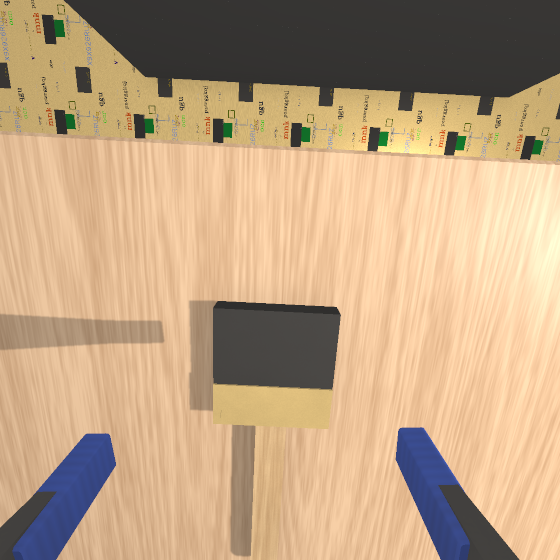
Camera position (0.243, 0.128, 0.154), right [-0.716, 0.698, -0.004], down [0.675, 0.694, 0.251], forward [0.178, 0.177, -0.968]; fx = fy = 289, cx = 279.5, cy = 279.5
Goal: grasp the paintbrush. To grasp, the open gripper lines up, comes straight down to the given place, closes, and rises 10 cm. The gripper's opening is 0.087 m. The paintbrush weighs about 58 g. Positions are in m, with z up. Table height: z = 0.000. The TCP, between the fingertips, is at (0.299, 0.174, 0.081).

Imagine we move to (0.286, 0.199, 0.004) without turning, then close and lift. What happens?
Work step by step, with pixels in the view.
Open fingertips: (237, 352) and (389, 349)
Their height above the table: 0.004 m
Way in: a finger hits the paintbrush at (223, 369).
Answer: A finger hits the paintbrush on the way in.

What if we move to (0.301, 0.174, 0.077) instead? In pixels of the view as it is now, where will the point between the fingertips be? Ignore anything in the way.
(250, 441)

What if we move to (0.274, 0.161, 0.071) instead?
(282, 352)

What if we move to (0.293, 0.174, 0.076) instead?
(268, 422)

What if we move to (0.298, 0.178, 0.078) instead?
(266, 446)

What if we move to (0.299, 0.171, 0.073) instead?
(250, 420)

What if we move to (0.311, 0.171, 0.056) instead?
(233, 409)
